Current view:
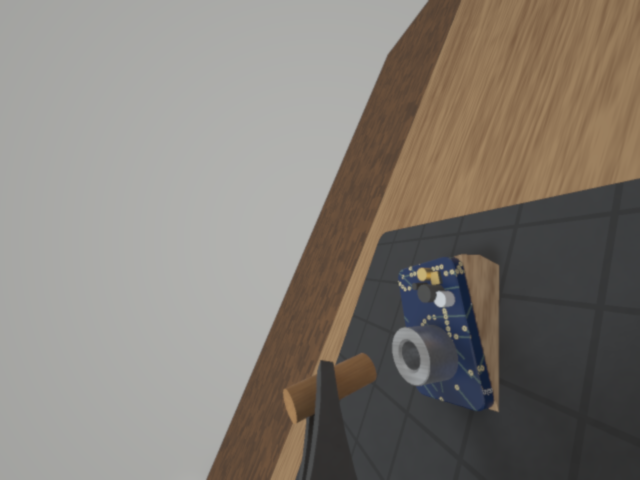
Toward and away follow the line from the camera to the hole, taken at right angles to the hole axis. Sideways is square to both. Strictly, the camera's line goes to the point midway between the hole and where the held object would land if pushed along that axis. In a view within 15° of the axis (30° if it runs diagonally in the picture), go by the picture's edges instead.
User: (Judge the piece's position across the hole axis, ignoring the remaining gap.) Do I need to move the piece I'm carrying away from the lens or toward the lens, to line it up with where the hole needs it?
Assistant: I need to move it toward the lens.
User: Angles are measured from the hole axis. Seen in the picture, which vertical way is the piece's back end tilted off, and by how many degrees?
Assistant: Down, 13°
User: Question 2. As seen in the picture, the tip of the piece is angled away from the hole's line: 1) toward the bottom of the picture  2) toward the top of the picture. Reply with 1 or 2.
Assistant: 2
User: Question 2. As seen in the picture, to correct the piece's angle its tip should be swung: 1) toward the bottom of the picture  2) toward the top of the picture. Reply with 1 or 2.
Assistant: 1
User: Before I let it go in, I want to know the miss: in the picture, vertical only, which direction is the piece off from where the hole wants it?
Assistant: Down
